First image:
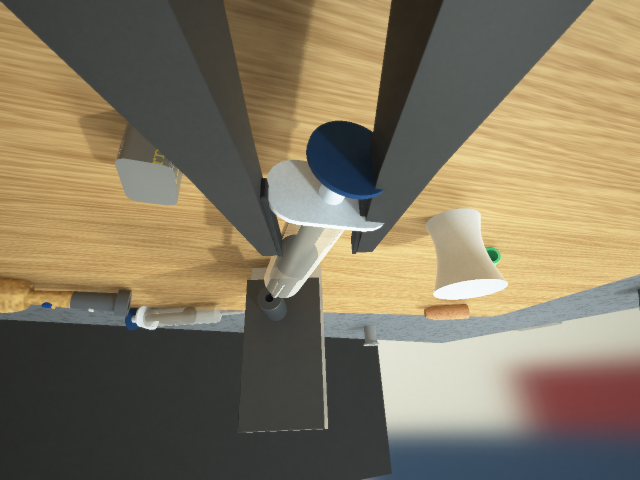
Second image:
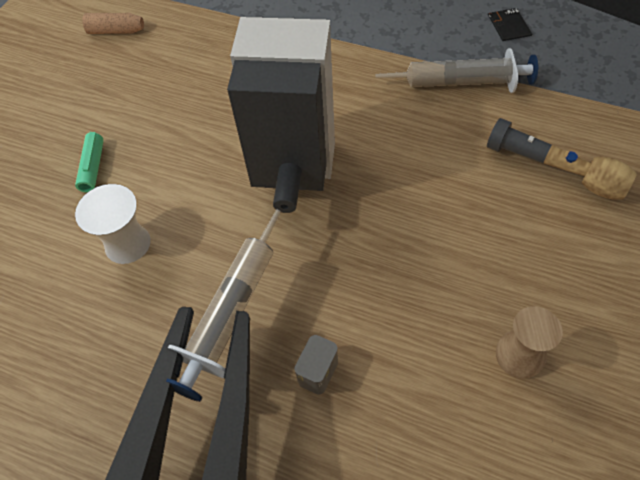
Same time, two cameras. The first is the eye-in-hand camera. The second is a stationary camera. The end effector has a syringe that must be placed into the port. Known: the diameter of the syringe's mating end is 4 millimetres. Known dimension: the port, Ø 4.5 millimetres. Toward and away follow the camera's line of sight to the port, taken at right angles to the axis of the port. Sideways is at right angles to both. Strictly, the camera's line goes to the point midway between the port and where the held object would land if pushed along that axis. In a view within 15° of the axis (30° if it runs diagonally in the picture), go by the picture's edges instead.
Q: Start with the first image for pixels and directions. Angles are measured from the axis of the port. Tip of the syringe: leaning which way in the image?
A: Left
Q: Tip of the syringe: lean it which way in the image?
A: Right
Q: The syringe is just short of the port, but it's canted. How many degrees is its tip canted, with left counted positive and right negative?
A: +15°
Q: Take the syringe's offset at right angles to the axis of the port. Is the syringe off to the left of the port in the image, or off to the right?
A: It's off to the right.
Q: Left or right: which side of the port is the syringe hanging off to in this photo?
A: right
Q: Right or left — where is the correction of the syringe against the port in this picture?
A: Left
